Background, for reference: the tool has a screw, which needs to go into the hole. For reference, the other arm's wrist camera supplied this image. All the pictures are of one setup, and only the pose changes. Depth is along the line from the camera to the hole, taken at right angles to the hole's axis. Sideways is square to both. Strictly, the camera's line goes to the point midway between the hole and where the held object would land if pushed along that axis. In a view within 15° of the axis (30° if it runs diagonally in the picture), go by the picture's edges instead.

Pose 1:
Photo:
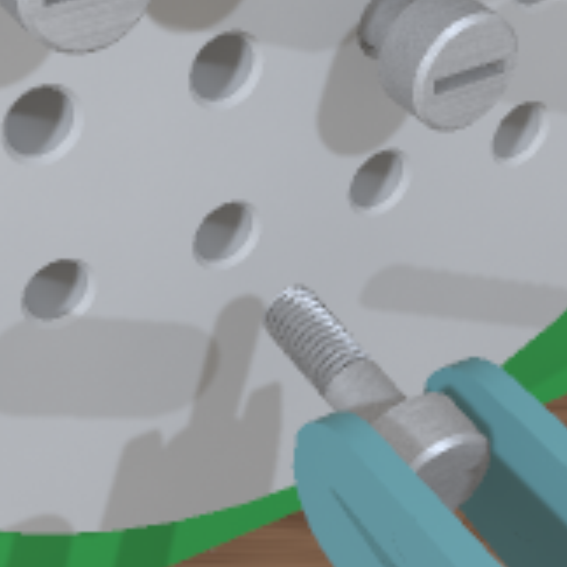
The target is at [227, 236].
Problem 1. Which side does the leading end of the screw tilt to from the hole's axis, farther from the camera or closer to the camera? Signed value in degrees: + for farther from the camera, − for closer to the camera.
-5

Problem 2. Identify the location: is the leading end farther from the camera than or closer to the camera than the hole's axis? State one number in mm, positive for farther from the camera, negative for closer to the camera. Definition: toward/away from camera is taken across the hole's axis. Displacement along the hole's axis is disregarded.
8.5
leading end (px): [286, 308]

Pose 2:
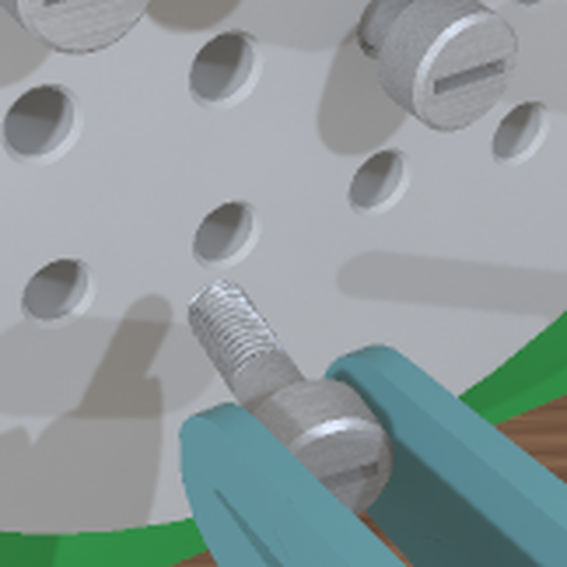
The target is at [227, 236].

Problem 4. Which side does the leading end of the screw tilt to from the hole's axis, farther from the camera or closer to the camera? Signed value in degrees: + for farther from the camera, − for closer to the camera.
7

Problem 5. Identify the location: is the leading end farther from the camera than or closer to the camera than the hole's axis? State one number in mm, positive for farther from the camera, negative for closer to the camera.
-5.2
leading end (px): [215, 306]

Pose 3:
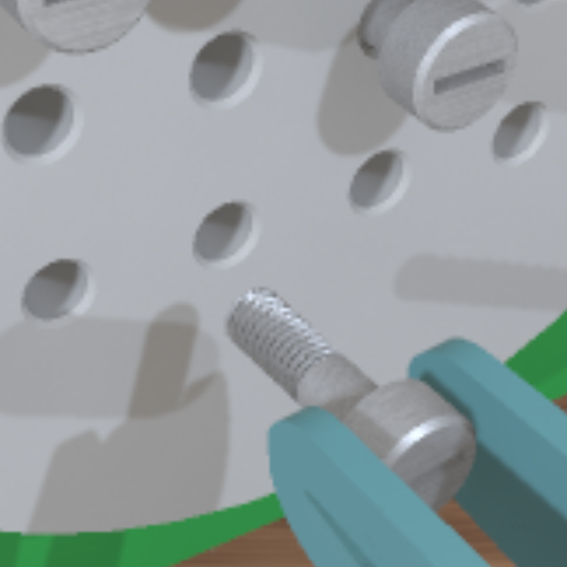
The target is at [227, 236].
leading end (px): [250, 314]

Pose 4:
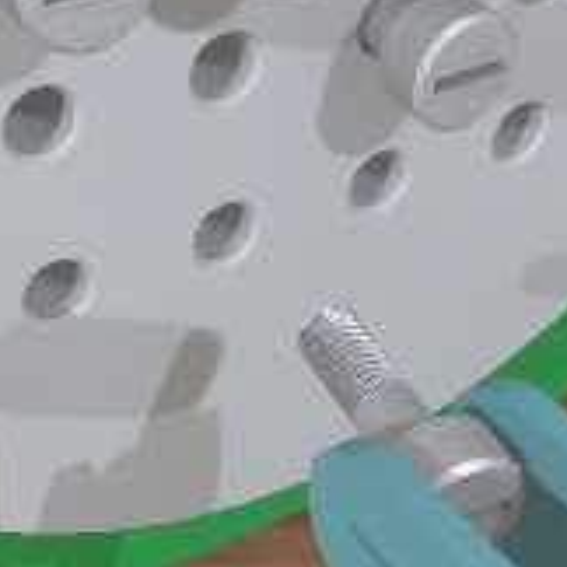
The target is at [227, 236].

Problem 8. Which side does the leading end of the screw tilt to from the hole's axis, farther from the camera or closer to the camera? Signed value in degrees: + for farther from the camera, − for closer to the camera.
5

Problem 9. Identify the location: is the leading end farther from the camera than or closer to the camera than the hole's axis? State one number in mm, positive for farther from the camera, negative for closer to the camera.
1.5
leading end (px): [325, 330]

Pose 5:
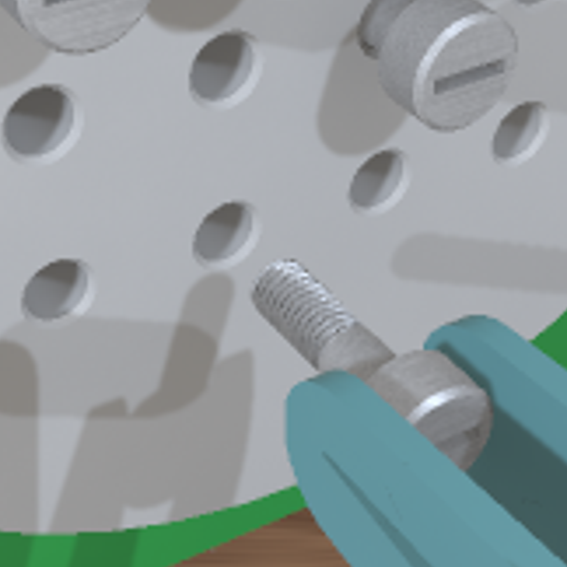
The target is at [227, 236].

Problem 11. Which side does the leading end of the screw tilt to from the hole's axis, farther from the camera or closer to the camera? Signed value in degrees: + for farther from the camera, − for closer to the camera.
0

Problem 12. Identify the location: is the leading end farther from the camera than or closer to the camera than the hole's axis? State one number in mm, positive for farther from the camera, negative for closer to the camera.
0.0
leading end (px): [276, 284]

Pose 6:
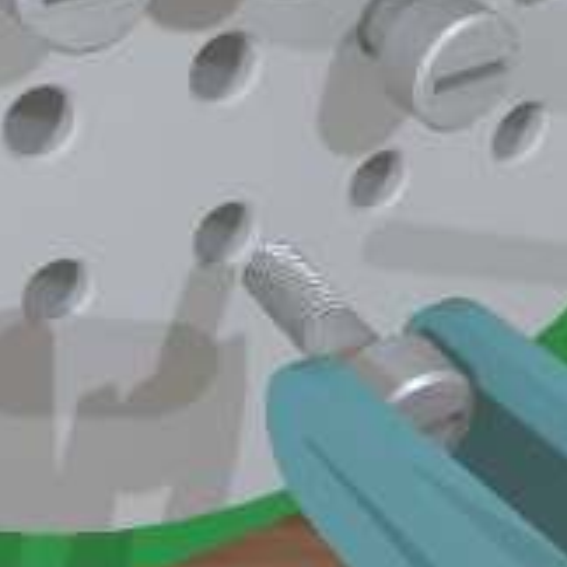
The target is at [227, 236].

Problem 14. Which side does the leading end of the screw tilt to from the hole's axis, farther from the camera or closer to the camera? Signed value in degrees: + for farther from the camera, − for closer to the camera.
1

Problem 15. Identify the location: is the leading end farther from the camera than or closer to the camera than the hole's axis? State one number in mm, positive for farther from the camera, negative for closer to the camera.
-1.3
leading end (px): [267, 266]

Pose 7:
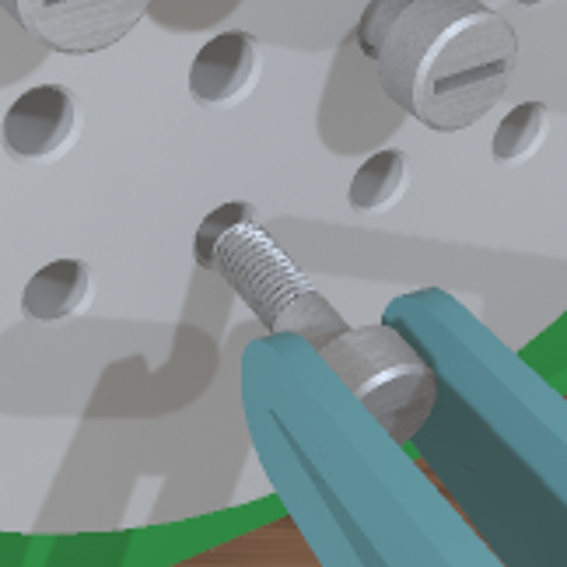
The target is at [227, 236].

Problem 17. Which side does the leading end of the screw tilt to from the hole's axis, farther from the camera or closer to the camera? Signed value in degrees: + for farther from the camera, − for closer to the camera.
-4

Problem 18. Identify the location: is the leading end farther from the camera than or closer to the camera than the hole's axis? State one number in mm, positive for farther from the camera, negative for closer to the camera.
-0.1
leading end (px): [237, 244]

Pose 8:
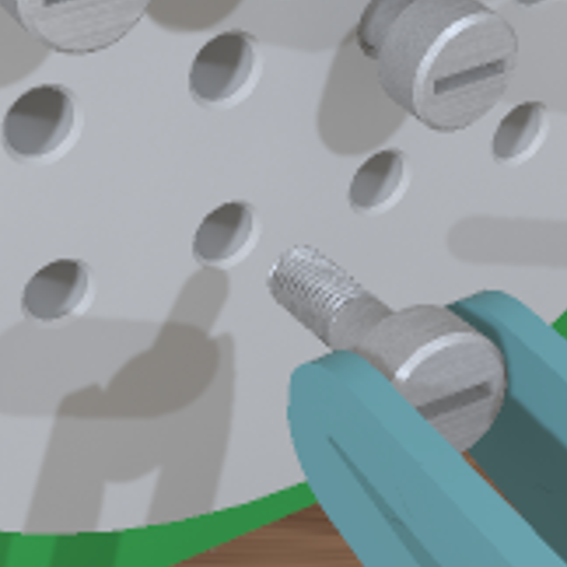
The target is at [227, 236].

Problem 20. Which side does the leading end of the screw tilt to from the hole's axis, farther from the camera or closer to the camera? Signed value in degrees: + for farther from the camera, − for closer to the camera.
11

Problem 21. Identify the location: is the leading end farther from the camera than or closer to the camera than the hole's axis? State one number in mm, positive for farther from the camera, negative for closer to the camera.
-3.0
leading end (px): [296, 275]
